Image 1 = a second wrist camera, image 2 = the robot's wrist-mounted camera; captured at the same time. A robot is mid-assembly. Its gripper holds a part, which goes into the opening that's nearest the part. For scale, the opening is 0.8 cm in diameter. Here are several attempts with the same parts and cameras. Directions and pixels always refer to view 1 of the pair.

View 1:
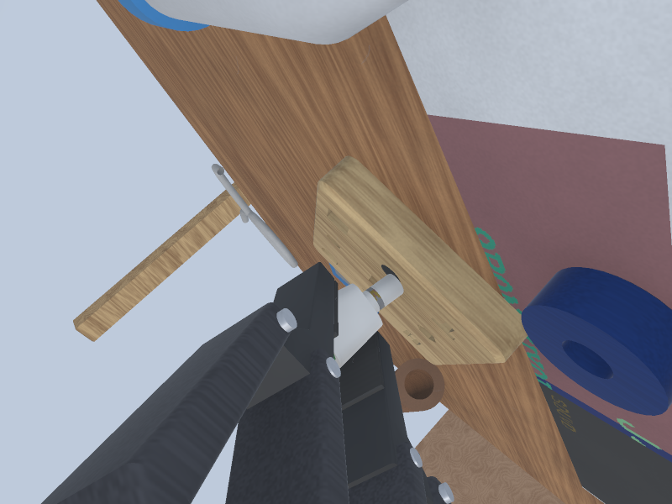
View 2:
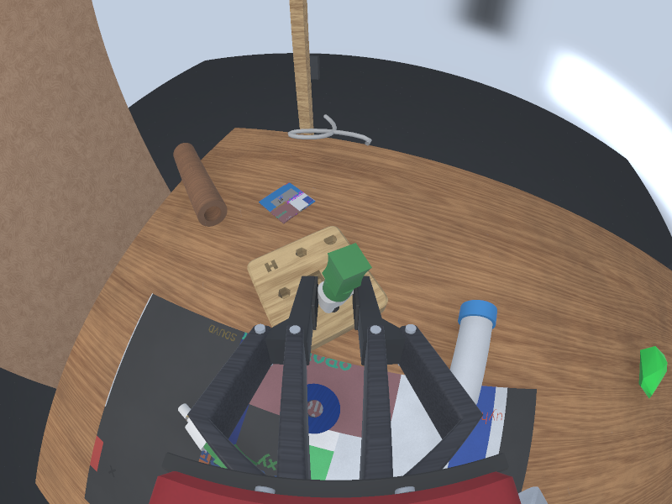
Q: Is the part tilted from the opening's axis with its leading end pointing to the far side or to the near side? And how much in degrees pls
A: Far side, 6 deg
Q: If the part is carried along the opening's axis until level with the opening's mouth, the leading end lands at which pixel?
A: [397, 281]

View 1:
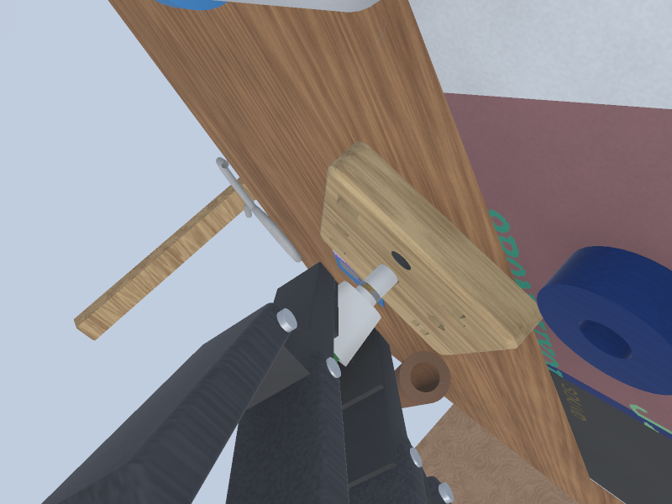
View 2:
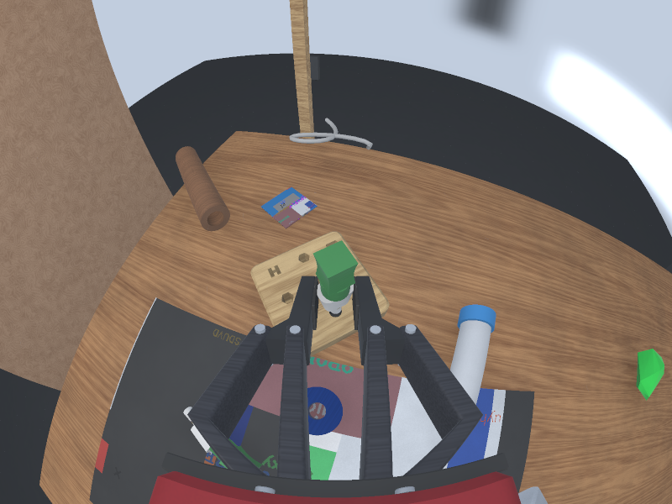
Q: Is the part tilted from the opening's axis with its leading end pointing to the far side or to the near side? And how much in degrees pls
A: 0 deg
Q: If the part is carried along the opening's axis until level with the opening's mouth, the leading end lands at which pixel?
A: [400, 260]

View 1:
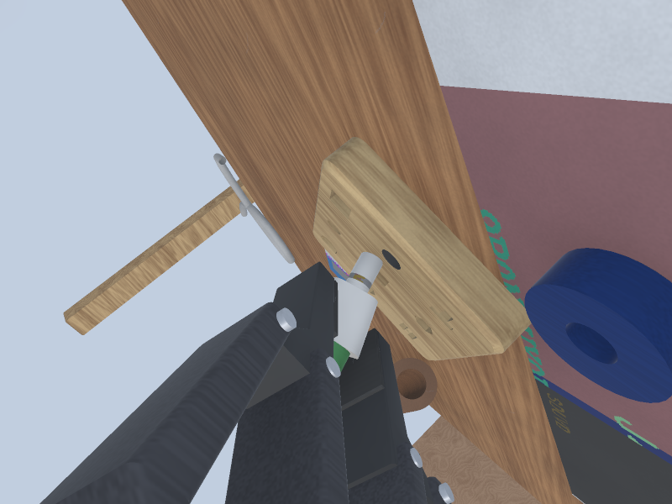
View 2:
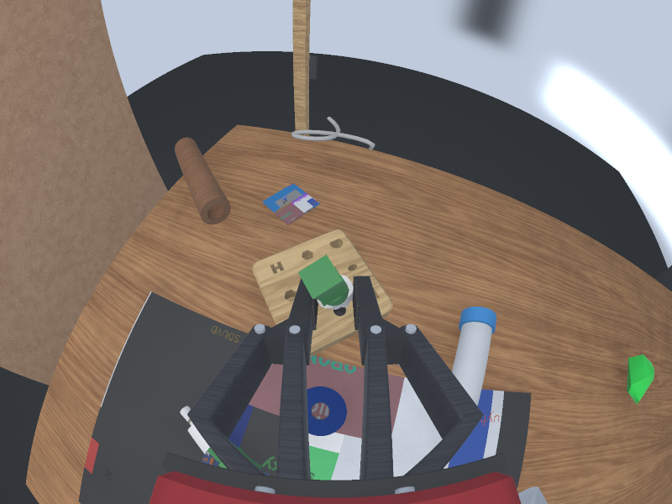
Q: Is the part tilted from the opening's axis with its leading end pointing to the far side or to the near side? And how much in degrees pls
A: Far side, 5 deg
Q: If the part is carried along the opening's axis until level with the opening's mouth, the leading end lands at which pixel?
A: [380, 251]

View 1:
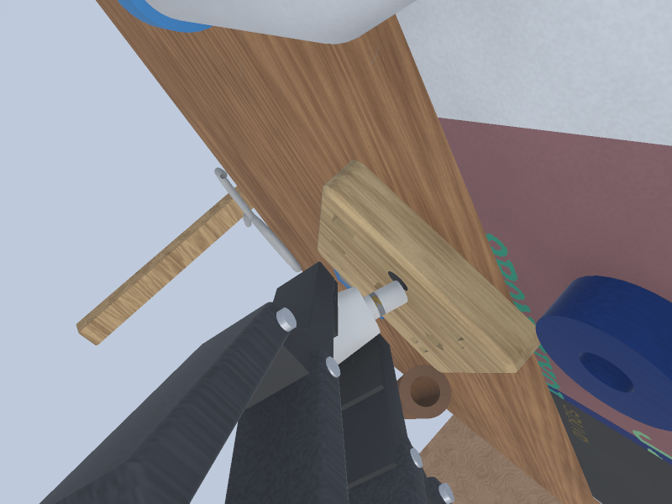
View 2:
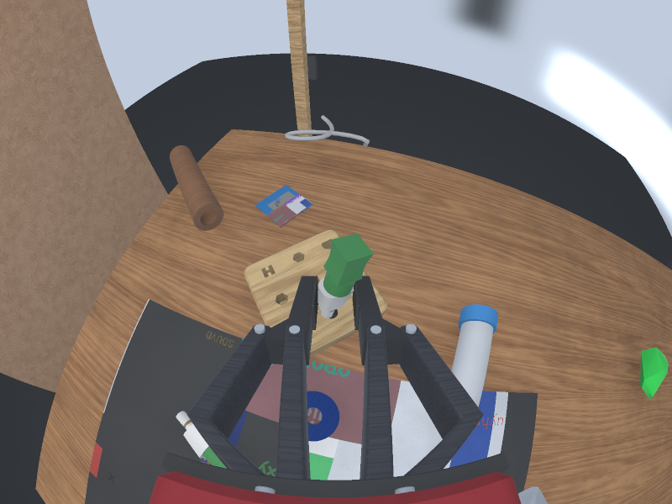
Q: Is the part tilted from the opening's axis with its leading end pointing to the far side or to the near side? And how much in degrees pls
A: Near side, 2 deg
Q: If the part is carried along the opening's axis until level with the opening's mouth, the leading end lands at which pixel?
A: [404, 288]

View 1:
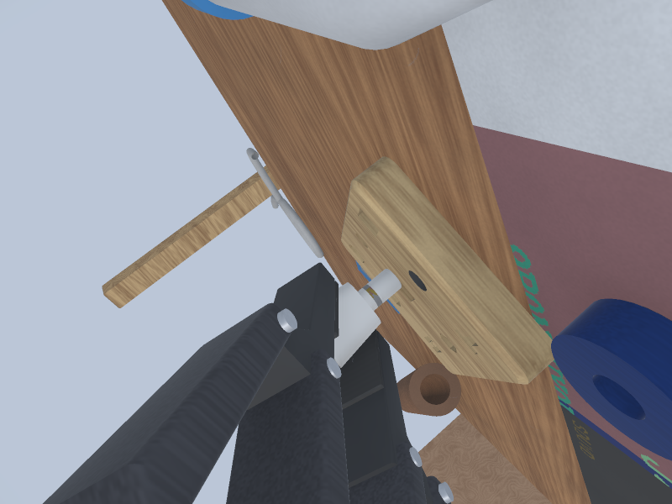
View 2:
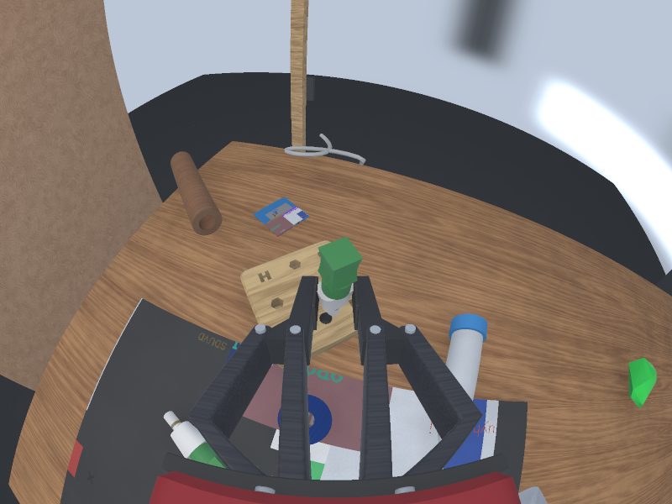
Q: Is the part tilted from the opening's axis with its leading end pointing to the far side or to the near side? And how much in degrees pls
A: Far side, 1 deg
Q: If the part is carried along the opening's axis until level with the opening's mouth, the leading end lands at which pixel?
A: [405, 267]

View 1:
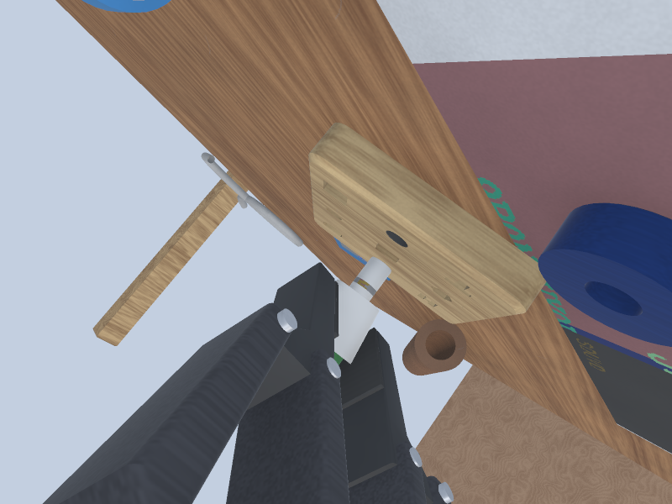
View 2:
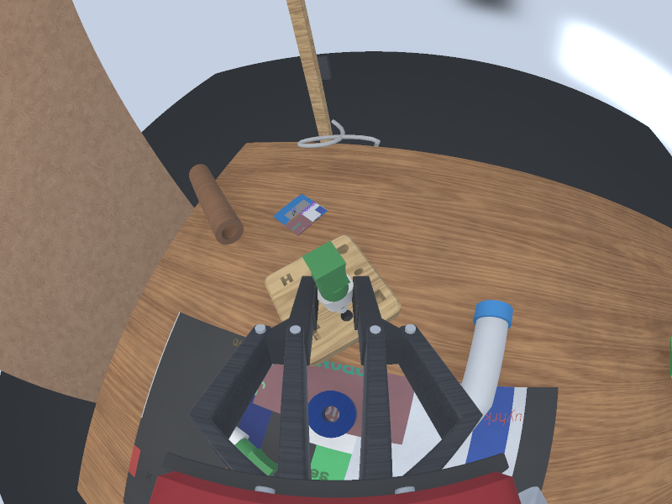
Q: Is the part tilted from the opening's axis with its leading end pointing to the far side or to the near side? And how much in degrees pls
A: 0 deg
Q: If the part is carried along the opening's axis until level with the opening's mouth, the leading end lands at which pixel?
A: [397, 242]
